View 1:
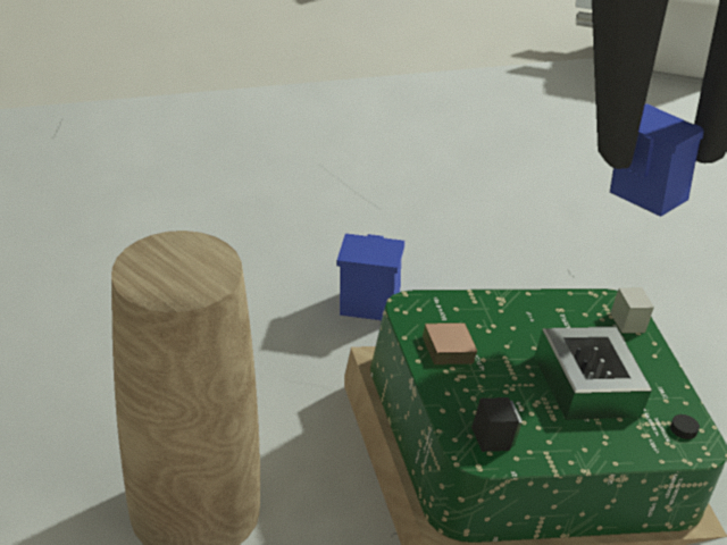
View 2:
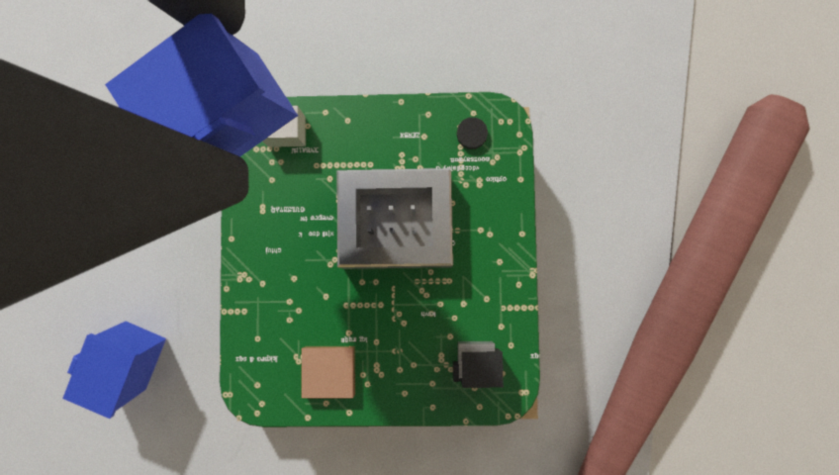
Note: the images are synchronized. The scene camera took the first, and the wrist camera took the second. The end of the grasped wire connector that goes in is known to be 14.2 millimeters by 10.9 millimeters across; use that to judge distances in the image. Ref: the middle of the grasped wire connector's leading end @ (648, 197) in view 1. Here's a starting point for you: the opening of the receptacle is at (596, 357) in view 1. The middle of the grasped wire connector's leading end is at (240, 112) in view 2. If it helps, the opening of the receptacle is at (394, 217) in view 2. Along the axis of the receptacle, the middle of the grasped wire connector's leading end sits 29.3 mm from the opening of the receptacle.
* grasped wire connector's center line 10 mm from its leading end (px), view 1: (655, 158)
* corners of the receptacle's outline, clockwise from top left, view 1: (562, 337), (608, 336), (631, 378), (585, 379)
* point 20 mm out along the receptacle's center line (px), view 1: (621, 287)
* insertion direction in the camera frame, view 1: [-0.18, 0.79, 0.58]
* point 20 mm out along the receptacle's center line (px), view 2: (386, 201)
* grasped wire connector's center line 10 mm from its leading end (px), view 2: (211, 99)
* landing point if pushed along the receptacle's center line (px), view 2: (285, 155)
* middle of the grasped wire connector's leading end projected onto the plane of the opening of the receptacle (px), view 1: (613, 299)
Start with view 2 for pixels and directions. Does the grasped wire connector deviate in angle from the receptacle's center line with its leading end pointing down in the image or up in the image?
up
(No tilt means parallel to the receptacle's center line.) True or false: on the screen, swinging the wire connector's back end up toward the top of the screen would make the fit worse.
False
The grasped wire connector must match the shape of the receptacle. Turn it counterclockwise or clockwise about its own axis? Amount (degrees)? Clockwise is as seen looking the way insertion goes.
32 deg clockwise
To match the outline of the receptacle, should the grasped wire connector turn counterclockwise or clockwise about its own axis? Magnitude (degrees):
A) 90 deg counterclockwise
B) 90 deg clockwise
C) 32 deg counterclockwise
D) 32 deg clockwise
D
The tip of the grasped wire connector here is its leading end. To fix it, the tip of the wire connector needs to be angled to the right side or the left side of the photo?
It needs to be angled to the left side.
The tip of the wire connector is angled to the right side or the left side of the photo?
It is angled to the right side.
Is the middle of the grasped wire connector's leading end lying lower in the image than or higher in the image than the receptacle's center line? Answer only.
higher
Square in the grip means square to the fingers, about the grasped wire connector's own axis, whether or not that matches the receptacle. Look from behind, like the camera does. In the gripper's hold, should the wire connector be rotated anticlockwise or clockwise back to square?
It should be rotated clockwise by 32 degrees.
